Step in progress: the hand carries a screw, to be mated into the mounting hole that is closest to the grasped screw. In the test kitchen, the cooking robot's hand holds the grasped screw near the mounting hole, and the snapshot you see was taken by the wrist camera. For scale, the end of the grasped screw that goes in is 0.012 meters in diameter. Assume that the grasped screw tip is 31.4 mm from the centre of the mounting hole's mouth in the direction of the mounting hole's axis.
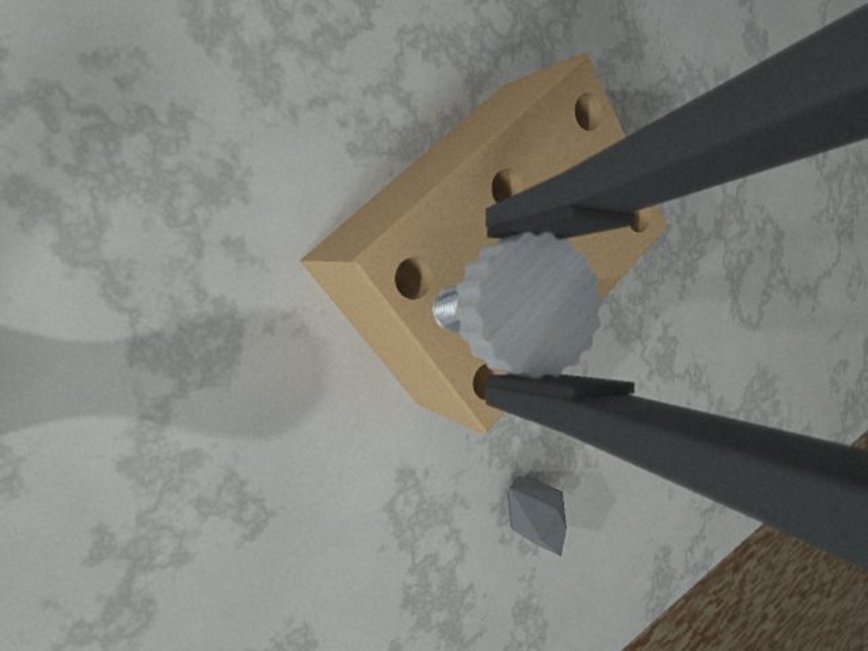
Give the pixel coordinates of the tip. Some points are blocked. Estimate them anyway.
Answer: (452, 309)
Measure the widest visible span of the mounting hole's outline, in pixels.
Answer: 43
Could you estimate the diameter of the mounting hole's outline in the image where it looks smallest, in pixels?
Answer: 37
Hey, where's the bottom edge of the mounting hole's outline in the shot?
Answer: (411, 299)
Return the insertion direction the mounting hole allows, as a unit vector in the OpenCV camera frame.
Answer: [-0.51, -0.10, 0.85]
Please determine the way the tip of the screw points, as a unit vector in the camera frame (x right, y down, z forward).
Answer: [-0.38, -0.01, 0.92]
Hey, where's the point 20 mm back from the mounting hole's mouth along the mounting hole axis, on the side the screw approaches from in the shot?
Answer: (447, 281)
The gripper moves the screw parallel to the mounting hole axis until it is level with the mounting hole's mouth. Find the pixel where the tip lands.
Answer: (397, 300)
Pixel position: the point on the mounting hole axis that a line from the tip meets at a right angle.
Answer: (470, 282)
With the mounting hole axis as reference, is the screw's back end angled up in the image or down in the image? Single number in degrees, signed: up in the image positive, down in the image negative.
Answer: 5
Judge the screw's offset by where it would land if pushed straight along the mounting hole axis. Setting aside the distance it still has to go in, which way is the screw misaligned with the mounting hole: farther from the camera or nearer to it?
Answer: Nearer
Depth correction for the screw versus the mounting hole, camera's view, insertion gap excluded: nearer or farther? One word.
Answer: farther
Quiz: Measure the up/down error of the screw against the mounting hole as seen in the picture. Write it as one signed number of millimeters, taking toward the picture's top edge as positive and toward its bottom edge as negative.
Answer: -7.4 mm
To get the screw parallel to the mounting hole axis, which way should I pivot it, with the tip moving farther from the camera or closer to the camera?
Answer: closer
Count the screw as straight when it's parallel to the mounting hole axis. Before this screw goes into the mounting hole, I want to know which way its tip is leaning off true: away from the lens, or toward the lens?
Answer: Away from the lens
